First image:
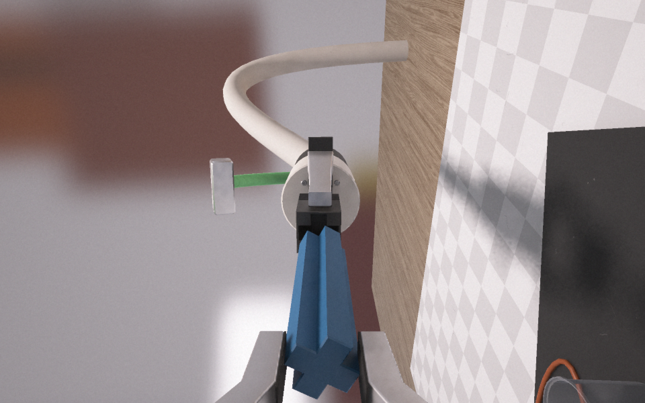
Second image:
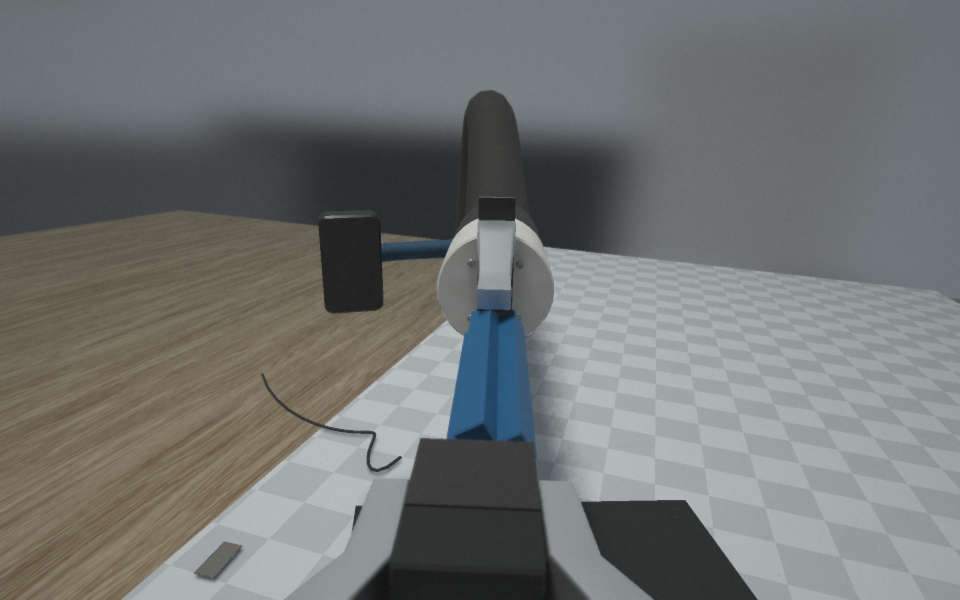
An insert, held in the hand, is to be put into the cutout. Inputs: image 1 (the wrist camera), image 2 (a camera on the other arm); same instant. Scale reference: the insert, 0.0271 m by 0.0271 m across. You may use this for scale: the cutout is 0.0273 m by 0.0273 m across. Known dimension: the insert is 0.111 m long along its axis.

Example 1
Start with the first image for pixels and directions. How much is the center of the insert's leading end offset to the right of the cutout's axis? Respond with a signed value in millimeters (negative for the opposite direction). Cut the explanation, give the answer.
2.5
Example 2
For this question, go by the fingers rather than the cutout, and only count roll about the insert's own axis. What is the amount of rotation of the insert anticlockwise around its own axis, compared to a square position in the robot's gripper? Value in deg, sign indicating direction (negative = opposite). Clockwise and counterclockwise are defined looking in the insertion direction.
-29
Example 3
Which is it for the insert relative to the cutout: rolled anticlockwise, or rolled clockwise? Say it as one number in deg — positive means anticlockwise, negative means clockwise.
-29
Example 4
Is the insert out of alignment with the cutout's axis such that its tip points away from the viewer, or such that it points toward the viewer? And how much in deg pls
0 deg
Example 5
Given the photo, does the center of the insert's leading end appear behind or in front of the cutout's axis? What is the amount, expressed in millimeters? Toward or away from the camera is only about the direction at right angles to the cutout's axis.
3.2 mm behind
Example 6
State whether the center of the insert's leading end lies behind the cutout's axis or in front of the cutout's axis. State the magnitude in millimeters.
3.2 mm behind
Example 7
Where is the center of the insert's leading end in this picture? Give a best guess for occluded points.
[322, 246]
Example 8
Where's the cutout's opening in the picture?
[318, 233]
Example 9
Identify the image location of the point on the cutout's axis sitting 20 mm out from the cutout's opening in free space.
[318, 244]
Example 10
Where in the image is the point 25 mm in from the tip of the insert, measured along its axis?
[322, 263]
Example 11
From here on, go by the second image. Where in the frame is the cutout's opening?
[476, 486]
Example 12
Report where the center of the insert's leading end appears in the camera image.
[489, 463]
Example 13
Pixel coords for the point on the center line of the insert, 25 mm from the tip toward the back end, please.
[490, 420]
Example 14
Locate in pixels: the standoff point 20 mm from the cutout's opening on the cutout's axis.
[479, 446]
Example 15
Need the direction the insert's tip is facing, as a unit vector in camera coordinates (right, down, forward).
[-0.05, 0.33, -0.94]
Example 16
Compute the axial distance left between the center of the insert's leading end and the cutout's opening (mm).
14.9
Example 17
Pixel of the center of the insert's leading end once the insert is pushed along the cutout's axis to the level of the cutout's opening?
[487, 494]
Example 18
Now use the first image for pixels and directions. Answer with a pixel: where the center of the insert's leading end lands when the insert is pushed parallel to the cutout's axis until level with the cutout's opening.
[322, 237]
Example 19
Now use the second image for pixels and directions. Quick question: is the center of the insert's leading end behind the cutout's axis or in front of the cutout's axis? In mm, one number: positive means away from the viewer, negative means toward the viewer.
2.3
